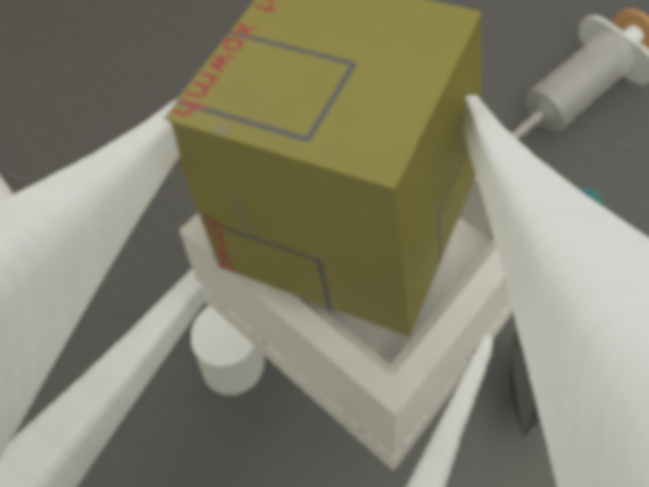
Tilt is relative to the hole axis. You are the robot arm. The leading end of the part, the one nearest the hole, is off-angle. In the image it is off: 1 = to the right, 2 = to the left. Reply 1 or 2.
1
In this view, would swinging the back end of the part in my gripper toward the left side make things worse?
Yes
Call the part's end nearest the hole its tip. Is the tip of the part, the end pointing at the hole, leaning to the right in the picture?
Yes
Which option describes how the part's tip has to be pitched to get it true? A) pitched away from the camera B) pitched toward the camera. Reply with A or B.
A
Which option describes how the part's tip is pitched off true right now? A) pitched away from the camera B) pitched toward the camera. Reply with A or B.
B
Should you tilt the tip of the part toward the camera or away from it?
away
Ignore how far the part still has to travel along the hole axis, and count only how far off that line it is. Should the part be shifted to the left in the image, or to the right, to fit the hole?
It should be shifted to the right.
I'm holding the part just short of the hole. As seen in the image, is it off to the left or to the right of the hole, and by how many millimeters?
To the left, 4 mm
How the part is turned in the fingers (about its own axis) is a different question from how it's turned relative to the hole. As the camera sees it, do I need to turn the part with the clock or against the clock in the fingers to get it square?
against
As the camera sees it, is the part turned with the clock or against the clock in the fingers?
with
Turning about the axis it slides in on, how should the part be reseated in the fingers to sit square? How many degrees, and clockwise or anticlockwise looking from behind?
23 degrees anticlockwise
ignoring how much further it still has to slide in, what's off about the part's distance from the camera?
it's too close
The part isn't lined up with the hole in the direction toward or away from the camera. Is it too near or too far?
Too near
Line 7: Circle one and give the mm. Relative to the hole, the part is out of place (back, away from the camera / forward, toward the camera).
Forward, toward the camera, 4 mm
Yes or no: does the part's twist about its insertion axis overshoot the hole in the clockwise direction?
No
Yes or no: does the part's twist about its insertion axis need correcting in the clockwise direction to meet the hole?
Yes
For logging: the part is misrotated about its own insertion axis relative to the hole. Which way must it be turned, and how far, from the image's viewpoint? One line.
clockwise 17 degrees
